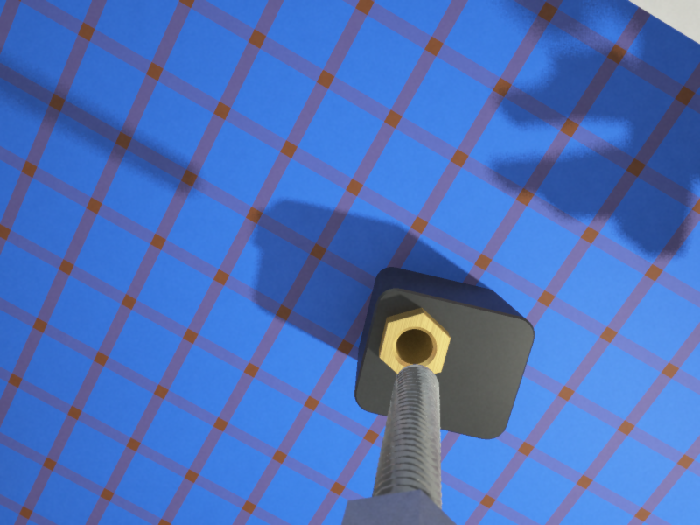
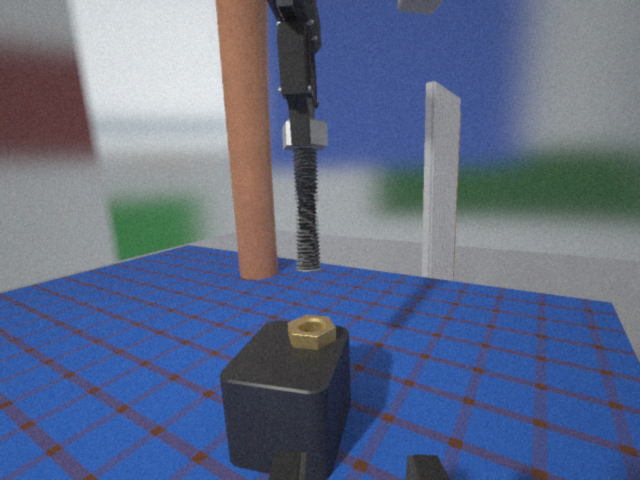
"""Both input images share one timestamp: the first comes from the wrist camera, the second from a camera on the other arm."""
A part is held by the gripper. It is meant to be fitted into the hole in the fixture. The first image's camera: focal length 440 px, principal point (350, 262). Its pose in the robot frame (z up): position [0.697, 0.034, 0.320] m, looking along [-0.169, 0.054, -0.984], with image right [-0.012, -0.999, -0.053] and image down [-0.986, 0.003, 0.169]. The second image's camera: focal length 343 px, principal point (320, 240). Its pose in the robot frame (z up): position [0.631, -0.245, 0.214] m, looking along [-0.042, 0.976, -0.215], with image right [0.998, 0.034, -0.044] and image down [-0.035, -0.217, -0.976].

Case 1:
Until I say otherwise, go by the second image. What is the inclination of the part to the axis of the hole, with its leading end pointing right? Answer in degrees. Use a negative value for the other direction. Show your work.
Leading end at (308, 269)
50 mm back along its center line: (306, 206)
If it were straight, that would be at (305, 207)
The difference has a component of 1.4 px right
At about 1.3 px/mm, that's 1.4 / 1.3 = 1.1 mm
Its tail end leans asin(1.1 / 50) = 1° that way, so its leading end points left
Answer: -1

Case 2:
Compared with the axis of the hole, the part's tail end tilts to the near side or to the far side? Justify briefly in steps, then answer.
If it were straight, the part would be seen about 73° from end-on
It's seen about 80° from end-on
Its tail end leans 80 - 73 = 7° to the far side, so its leading end points to the near side
Answer: far side

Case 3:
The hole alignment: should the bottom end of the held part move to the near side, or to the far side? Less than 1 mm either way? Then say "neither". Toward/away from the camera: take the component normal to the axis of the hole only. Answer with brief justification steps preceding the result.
The second image: leading end at (308, 269), hole at (311, 324)
The first image: leading end at (416, 384), hole at (414, 348)
Let g be the gap along the axis, d the offset away from the second image's camera, and s the offset to the right in the second image
s ≈ 0.4 mm
In the second image it looks 42.3 mm out along the axis: 0.9 g + 0.44 d = 42.3
In the first image it looks -3.1 mm across the axis (right is positive): -0.99 d + 0.17 s = -3.1
Solving: g = 45.4 mm, d = 3.2 mm
Answer: near side
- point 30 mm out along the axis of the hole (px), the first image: (420, 370)
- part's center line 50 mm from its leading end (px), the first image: (411, 447)
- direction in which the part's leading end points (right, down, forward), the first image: [0.18, -0.16, 0.97]
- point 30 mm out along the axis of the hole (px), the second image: (309, 289)
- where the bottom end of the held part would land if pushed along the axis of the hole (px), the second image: (311, 322)
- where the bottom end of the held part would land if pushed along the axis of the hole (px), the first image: (408, 347)

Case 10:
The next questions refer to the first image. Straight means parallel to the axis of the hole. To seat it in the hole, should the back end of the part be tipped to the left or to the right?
right
